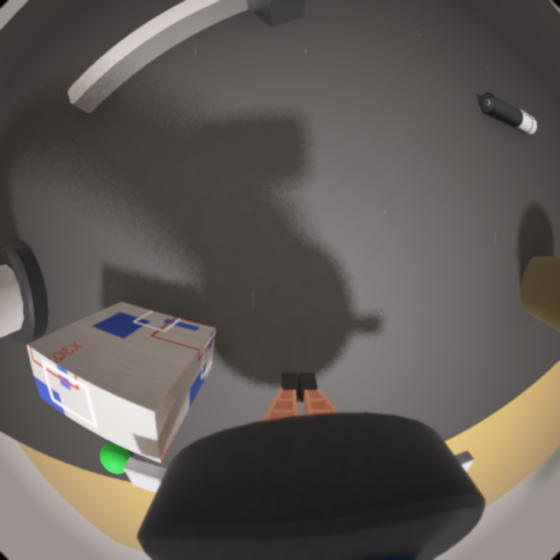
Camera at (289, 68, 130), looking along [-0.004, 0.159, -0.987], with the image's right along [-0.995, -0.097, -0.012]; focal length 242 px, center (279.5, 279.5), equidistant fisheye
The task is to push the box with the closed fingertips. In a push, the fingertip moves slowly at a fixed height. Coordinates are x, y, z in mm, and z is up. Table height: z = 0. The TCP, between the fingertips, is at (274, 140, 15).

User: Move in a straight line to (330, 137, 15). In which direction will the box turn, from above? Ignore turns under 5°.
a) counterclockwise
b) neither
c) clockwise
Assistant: b

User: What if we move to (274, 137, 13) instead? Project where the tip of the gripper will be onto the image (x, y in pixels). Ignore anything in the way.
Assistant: (298, 372)
